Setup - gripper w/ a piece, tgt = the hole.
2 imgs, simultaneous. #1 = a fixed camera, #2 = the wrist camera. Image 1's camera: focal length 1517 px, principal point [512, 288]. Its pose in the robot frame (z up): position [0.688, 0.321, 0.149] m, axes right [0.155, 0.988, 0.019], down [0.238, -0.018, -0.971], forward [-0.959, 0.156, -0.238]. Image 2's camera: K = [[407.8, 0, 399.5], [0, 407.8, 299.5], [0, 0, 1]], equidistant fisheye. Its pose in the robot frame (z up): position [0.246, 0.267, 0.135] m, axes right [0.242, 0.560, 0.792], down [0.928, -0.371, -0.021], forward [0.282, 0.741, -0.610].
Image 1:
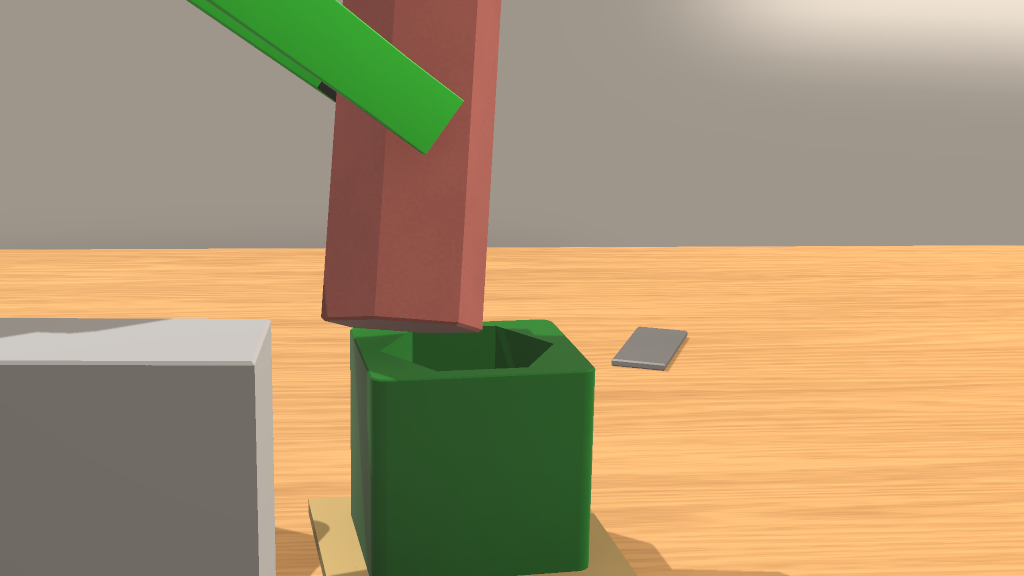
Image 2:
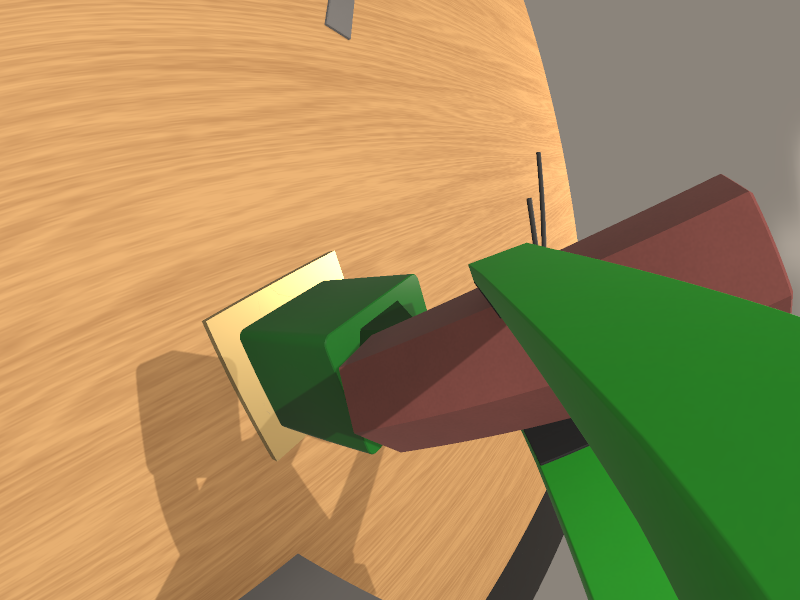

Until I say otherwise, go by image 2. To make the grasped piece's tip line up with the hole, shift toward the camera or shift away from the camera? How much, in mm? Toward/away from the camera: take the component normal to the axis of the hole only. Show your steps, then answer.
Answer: Image 2: tip at [384, 393], hole at [395, 360]
Image 1: tip at [402, 326], hole at [467, 347]
Let g be the gap along the axis, d the offset away from image 2's camera, and s the offset downward in image 2
s ≈ 12.4 mm
In image 2 it looks -2.7 mm out along the axis: 0.79 g + 0.61 d - 0.03 s = -2.7
In image 1 it looks -16.8 mm across the axis (right is positive): 0.89 d - 0.45 s = -16.8
Solving: g = 6.8 mm, d = -12.6 mm
So: Away, 12.6 mm
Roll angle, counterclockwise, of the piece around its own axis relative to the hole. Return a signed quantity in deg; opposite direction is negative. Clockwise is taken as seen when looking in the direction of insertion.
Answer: +2
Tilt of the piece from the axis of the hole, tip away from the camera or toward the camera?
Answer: Away
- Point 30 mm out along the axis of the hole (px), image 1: [469, 234]
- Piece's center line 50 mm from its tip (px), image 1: [414, 134]
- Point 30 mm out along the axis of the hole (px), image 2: [465, 366]
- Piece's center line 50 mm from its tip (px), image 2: [512, 353]
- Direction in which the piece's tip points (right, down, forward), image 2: [-0.72, 0.35, 0.60]
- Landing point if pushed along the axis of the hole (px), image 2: [369, 391]
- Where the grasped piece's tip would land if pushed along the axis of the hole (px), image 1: [402, 352]
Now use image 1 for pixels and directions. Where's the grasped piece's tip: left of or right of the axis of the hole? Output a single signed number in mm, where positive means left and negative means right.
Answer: +16.9
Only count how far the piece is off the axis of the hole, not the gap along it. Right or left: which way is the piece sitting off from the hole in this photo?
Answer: left
